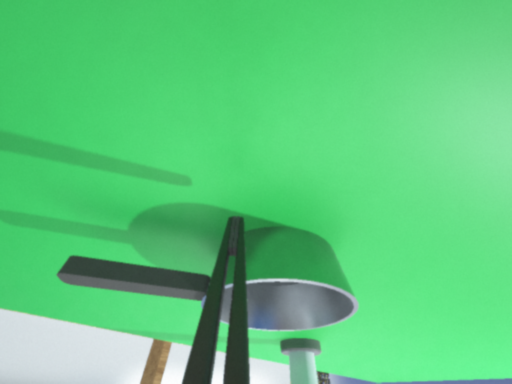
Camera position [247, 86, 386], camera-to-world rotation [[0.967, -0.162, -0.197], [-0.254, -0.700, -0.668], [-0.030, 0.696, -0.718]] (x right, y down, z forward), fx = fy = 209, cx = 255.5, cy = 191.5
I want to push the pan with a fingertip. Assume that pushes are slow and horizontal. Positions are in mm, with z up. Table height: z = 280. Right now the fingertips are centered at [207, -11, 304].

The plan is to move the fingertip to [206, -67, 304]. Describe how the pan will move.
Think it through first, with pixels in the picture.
The push goes from [236, 220] to [257, 262].
In the picture, it goes mostly down.
The center of mass is at [268, 276]. Projected to the push's height, it's at [268, 283].
The push's line passes through the center of mass.
Pushing down, through the center of mass, slides it with almost no turn.
Answer: It slides along with almost no turn.
